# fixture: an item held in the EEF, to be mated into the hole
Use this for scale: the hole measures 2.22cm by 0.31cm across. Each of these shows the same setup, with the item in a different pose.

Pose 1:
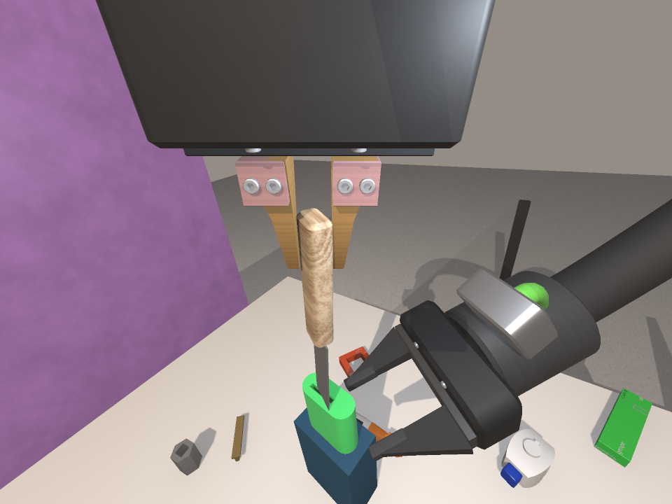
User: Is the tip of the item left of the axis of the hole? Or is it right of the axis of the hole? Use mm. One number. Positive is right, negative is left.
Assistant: 0.5
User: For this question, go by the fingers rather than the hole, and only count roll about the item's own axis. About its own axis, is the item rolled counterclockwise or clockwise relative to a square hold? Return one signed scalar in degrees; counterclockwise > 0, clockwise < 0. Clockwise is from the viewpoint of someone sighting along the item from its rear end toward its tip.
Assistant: 27
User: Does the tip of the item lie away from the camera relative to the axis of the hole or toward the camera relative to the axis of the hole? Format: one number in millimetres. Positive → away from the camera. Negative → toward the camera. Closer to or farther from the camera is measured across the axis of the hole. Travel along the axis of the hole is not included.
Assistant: -5.8
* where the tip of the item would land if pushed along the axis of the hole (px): (323, 399)

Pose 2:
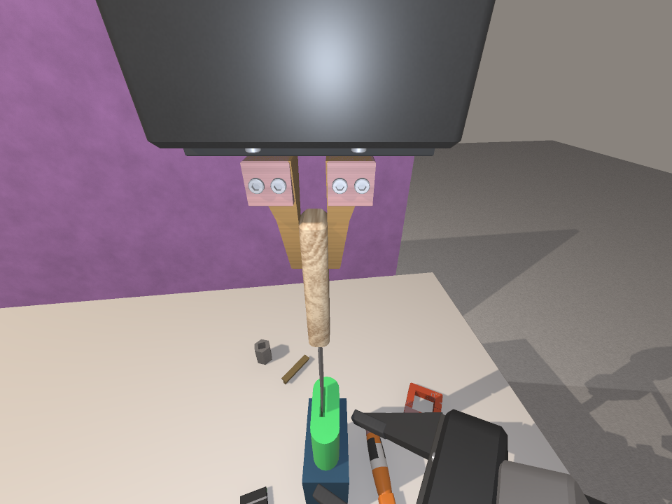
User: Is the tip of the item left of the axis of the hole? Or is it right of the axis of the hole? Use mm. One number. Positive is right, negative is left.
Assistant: 0.0
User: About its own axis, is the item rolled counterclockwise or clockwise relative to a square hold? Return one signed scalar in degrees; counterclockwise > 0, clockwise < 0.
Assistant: 0
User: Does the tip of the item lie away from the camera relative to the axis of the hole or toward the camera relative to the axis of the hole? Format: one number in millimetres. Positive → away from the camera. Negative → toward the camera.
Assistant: 0.0
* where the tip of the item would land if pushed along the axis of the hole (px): (323, 400)

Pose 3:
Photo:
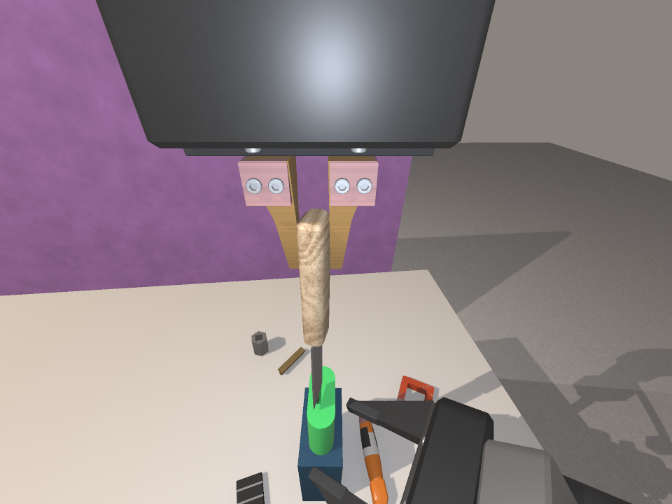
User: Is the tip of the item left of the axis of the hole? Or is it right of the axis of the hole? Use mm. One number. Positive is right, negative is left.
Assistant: -1.2
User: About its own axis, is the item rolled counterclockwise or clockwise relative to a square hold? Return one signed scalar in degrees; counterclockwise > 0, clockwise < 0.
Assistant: -14
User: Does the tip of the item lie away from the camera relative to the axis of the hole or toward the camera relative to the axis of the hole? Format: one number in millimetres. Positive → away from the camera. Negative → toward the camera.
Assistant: -7.8
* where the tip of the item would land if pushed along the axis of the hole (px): (318, 398)

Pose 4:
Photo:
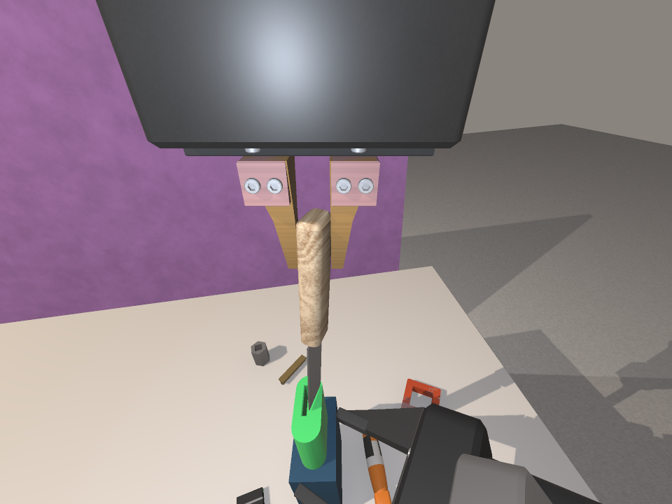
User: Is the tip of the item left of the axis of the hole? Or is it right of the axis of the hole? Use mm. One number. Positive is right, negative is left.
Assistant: 6.8
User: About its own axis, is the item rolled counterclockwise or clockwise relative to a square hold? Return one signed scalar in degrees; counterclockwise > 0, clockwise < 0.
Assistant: -20
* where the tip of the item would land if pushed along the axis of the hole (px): (314, 398)

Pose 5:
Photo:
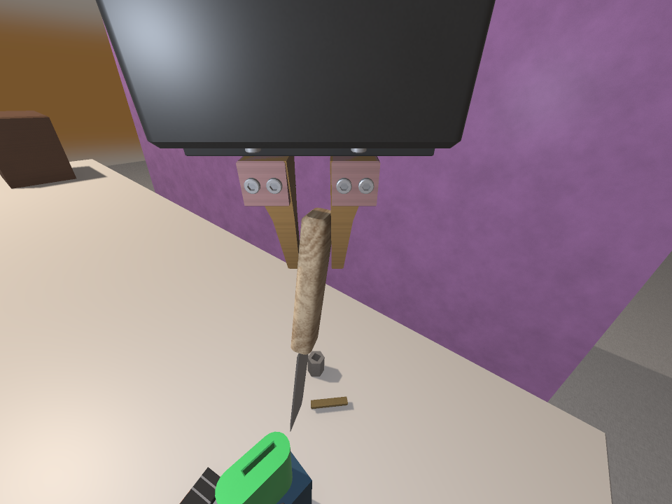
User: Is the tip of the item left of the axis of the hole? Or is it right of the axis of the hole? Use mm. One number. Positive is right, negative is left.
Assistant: 25.3
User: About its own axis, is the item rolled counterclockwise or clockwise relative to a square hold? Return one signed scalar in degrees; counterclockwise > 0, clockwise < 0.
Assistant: -15
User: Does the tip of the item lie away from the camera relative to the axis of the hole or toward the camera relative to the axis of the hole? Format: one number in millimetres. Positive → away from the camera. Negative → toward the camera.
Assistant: 16.8
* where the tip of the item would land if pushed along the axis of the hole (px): (296, 418)

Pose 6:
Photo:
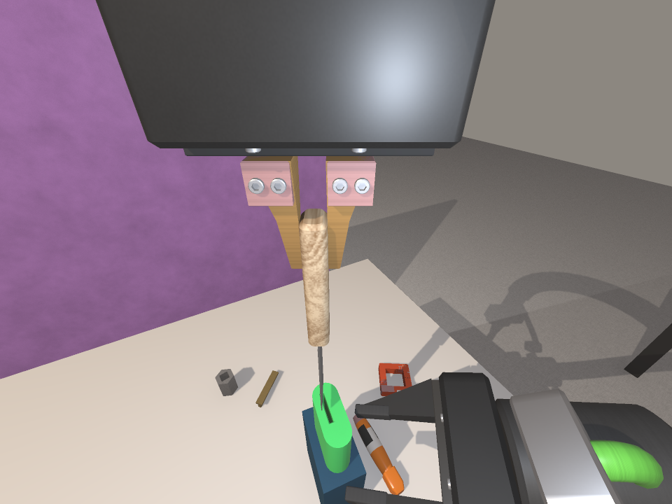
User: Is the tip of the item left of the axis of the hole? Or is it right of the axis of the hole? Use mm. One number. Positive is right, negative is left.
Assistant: -2.8
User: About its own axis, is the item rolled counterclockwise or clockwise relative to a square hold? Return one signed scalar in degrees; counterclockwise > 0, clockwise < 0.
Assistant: 0
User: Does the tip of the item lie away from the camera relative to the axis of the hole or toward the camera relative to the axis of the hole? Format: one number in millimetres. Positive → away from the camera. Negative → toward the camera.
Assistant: 3.5
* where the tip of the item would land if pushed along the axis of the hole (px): (322, 402)
